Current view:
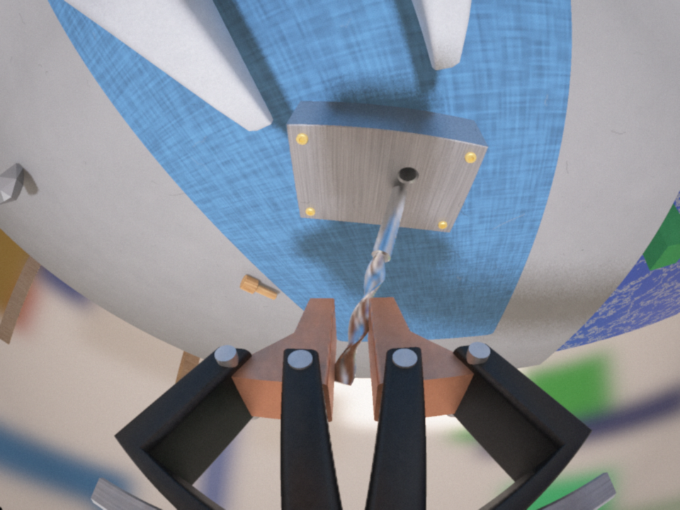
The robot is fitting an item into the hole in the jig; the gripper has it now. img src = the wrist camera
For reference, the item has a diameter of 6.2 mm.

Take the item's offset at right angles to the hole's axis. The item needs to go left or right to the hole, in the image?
Right
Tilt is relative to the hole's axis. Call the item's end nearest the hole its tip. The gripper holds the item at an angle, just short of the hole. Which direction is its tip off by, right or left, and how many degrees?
Right, 12 degrees
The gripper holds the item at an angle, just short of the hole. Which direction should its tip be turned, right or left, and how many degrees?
Left, 12 degrees
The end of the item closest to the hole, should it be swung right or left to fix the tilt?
It should be swung left.
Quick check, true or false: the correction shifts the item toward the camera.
True
